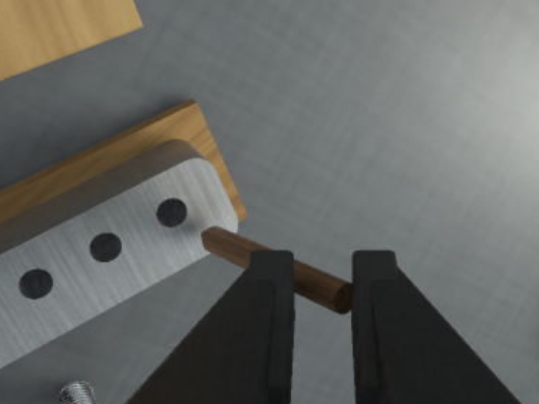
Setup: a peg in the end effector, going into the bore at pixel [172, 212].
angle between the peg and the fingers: 44°
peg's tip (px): (204, 234)
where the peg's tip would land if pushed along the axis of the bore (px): (202, 231)
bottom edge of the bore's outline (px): (172, 227)
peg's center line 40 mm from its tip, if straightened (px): (270, 320)
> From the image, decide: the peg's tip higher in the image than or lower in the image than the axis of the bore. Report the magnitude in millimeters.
lower, 5 mm
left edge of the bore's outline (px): (156, 215)
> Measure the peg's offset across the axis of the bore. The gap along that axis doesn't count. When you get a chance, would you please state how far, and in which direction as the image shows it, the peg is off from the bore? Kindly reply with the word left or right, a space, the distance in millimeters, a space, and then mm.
right 6 mm
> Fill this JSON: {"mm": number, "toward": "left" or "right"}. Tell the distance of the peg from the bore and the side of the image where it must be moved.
{"mm": 6, "toward": "left"}
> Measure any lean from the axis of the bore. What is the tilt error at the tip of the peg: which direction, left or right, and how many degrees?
Left, 19°
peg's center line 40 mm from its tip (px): (337, 295)
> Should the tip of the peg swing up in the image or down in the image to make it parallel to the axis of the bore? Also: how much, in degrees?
up, 1°
